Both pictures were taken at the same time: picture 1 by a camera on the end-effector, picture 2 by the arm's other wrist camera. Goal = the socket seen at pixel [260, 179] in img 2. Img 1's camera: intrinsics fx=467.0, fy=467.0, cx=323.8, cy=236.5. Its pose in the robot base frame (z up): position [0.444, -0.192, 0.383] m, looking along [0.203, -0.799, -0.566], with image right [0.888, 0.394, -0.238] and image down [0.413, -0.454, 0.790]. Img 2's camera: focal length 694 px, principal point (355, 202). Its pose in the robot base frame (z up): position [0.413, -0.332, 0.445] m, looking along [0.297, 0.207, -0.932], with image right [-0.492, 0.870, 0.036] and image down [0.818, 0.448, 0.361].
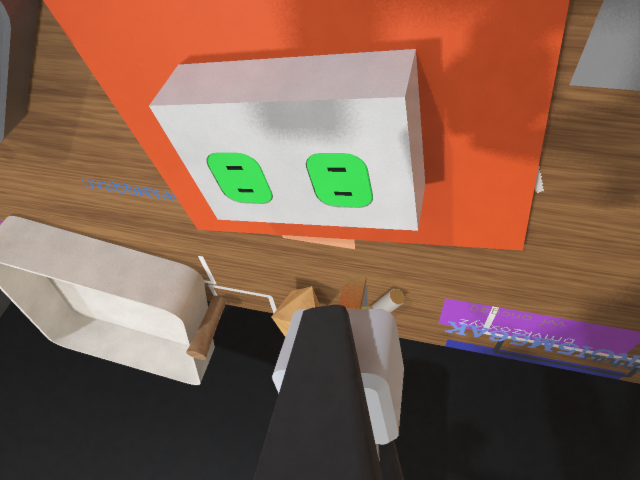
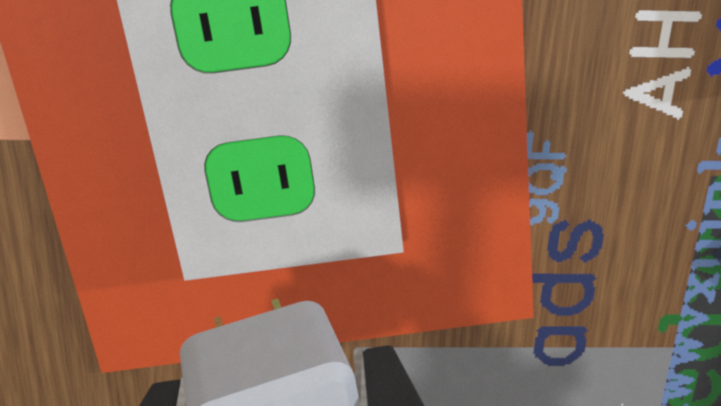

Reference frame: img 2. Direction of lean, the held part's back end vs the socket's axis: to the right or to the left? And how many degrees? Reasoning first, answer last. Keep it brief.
Tip at (249, 318)
20 mm back along its center line: (265, 375)
If it were straight, that would be at (237, 373)
The difference has a component of 27.4 px to the right
At about 5.23 px/mm, that's 27.4 / 5.23 = 5.2 mm
Its back end leans asin(5.2 / 20) = 15° that way, so its tip points to the left
Answer: 15° right

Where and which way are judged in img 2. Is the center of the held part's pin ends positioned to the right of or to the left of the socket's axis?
Right

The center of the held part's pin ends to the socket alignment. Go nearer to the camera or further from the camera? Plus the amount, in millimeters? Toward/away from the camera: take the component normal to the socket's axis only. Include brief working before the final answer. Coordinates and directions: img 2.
Img 2: tip at (249, 318), socket at (260, 179)
Img 1: tip at (359, 292), socket at (340, 182)
Let g be the gap along the axis, d the offset away from img 2's camera, and s the offset to the right in img 2
s ≈ 5.1 mm
In img 2 it looks 29.8 mm out along the axis: 0.34 g + 0.94 d - 0.04 s = 29.8
In img 1 it looks 30.4 mm out along the axis: 0.75 g - 0.66 s = 30.4
Solving: g = 45.0 mm, d = 15.6 mm
Answer: 15.6 mm nearer

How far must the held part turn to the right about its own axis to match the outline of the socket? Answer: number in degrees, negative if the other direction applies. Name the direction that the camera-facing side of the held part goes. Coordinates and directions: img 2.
3
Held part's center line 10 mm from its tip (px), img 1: (354, 317)
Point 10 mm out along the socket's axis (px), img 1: (333, 202)
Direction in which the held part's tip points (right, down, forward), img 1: [0.20, -0.62, 0.76]
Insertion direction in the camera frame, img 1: [0.24, -0.79, 0.57]
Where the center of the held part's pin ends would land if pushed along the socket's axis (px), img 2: (266, 235)
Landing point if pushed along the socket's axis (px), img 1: (383, 185)
